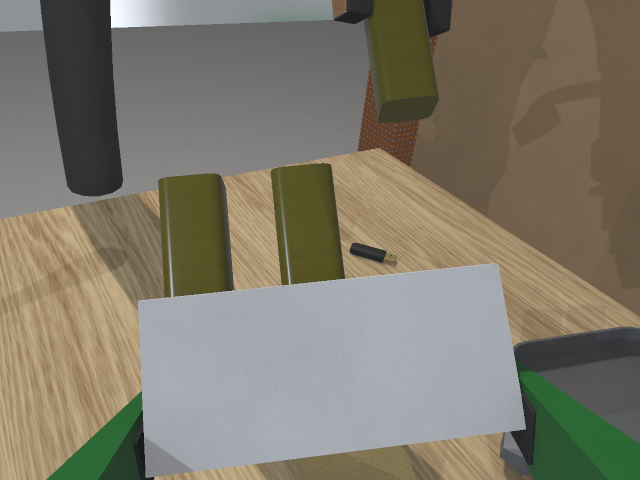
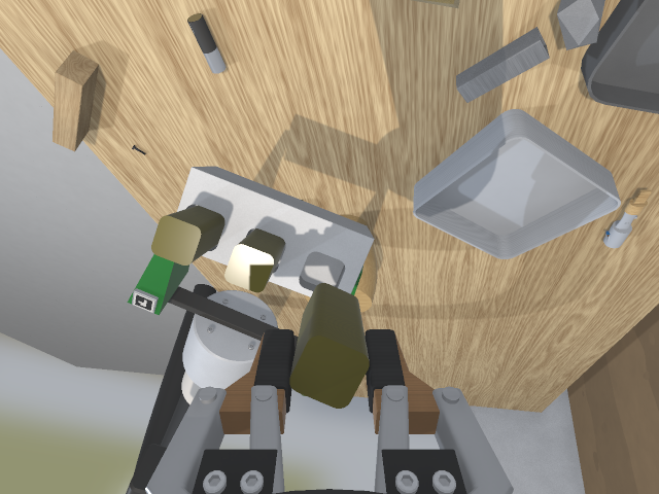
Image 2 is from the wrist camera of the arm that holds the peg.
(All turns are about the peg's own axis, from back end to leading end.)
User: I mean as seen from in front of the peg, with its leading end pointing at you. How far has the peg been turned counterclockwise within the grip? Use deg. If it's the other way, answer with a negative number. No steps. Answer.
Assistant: 25

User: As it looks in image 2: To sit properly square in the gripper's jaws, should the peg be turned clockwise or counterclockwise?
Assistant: counterclockwise

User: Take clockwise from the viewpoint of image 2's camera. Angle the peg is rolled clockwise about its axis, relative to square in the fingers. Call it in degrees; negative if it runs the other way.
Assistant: 25
